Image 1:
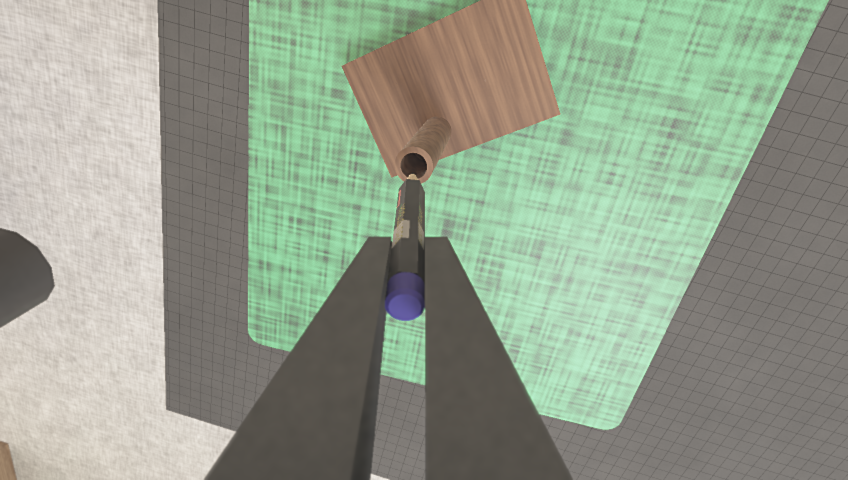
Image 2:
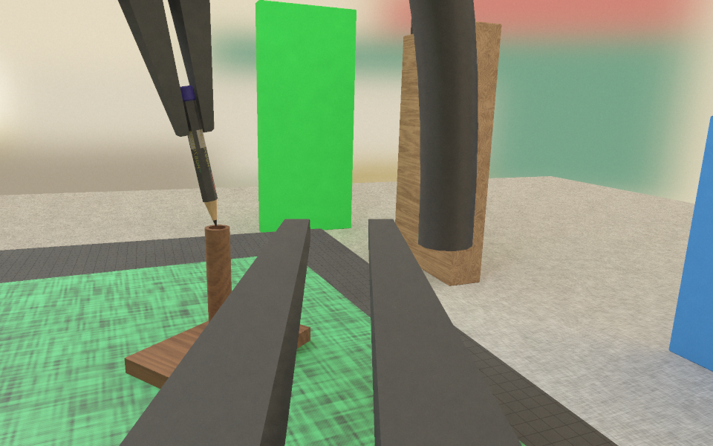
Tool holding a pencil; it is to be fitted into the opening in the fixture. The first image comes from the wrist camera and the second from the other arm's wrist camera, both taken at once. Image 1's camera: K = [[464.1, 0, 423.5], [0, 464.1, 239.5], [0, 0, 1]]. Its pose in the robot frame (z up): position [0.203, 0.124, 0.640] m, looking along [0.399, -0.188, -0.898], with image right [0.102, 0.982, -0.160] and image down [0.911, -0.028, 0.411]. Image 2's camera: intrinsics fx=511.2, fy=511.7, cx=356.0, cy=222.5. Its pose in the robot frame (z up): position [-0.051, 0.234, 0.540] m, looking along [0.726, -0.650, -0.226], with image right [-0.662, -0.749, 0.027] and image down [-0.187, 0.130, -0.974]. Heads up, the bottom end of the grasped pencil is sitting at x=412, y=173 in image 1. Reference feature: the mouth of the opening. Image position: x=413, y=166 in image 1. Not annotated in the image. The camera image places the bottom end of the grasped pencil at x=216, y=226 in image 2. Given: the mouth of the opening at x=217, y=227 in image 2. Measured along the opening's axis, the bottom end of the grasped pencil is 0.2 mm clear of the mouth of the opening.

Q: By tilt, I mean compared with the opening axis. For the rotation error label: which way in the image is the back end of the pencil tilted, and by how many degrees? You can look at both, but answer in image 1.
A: Right, 9°

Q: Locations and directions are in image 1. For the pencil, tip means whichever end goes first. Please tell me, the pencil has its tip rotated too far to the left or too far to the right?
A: Too far to the left.

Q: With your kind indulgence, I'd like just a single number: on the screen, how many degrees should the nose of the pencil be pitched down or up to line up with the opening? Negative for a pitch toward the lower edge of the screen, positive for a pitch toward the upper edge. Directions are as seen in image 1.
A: -4°

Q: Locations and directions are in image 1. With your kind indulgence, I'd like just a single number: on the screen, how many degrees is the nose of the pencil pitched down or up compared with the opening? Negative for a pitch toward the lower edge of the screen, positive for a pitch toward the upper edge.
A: +4°

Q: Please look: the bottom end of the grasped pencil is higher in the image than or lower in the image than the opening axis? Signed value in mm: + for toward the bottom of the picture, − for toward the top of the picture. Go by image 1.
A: +3

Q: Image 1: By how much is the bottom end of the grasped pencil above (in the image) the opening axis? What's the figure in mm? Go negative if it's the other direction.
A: -3
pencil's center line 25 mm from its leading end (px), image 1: x=411, y=198
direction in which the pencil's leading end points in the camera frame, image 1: [0.00, -0.48, 0.88]
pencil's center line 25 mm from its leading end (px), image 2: x=207, y=188
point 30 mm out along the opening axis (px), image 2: x=215, y=181
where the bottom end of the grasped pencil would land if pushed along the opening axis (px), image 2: x=216, y=226
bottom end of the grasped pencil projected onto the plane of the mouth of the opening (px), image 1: x=412, y=173

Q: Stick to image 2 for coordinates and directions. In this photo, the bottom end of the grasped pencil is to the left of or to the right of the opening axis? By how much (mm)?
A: 1 mm left

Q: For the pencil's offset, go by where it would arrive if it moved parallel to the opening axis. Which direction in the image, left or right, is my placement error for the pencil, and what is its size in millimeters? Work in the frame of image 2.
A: Left, 1 mm

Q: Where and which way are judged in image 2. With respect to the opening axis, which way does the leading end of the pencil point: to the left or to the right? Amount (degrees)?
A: 10° right

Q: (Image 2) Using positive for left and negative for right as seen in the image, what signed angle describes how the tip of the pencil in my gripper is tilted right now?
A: -10°
